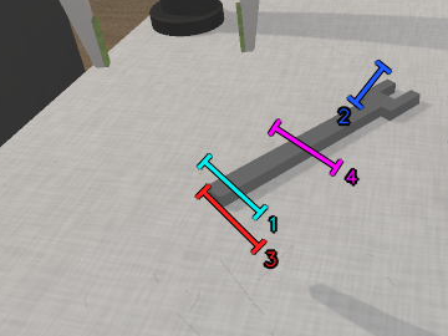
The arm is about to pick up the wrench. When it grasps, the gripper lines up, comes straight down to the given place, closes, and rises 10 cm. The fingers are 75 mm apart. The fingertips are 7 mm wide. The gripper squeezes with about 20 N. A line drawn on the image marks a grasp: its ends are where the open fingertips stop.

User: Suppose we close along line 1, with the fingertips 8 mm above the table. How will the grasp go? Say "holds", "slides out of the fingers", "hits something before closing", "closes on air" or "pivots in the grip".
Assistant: pivots in the grip
